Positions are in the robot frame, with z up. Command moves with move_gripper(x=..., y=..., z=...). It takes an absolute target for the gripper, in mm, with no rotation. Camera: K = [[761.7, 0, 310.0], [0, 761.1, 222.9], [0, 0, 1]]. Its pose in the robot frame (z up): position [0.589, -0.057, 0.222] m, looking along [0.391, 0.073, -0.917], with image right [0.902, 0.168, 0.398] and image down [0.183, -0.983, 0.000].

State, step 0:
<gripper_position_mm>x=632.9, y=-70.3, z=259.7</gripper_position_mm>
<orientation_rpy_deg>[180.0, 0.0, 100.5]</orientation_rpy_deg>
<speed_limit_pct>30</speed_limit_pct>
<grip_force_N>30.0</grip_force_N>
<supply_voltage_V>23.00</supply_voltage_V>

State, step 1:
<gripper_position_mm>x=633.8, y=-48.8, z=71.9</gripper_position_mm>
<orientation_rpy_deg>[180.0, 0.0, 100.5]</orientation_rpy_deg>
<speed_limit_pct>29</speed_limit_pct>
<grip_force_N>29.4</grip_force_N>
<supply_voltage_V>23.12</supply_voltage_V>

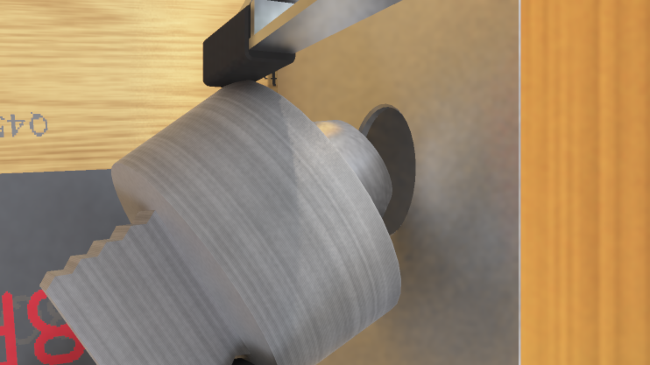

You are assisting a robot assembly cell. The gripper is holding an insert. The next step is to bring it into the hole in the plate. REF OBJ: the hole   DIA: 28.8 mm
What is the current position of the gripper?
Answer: x=633.8, y=-48.8, z=71.9

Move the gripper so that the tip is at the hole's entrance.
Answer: move_gripper(x=640.2, y=-49.3, z=70.9)

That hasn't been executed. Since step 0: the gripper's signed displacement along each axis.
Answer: x=0.9, y=21.5, z=-187.8
